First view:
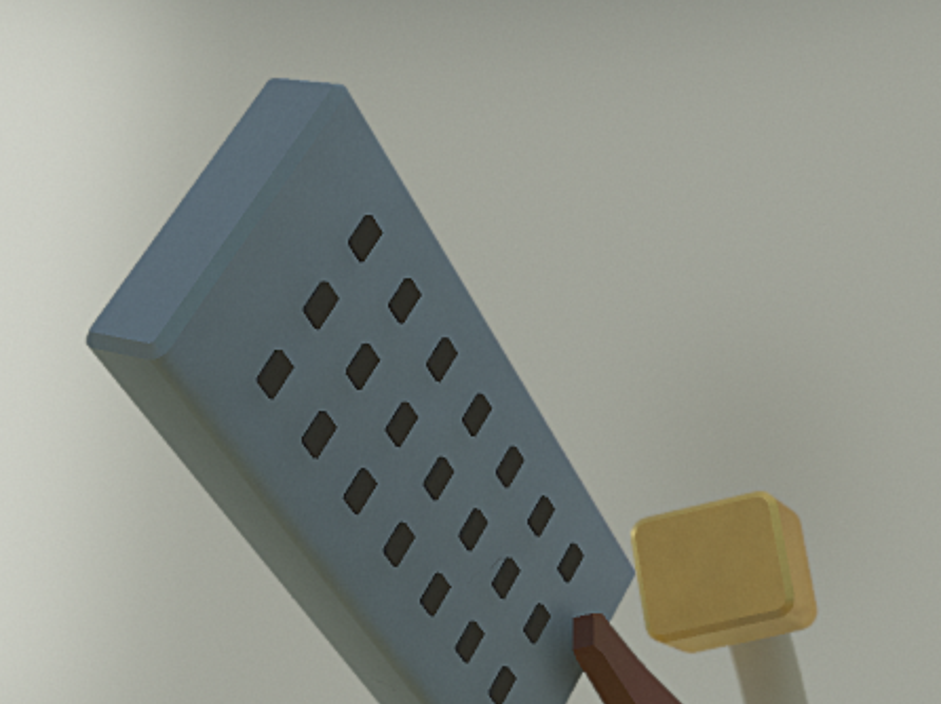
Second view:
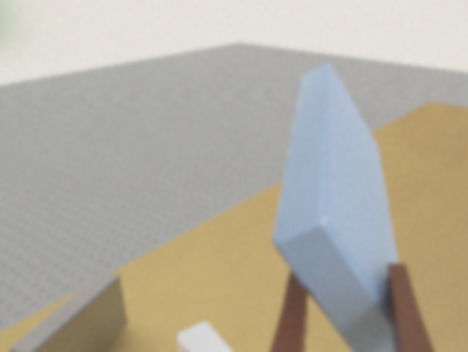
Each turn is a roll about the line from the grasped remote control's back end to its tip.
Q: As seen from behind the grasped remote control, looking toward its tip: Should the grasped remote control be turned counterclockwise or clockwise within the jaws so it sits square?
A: Clockwise
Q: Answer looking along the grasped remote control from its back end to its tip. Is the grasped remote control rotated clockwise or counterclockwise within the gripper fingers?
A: Counterclockwise
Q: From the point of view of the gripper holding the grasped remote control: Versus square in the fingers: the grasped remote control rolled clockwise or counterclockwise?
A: Counterclockwise
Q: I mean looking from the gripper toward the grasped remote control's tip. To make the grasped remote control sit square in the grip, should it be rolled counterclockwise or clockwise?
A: Clockwise
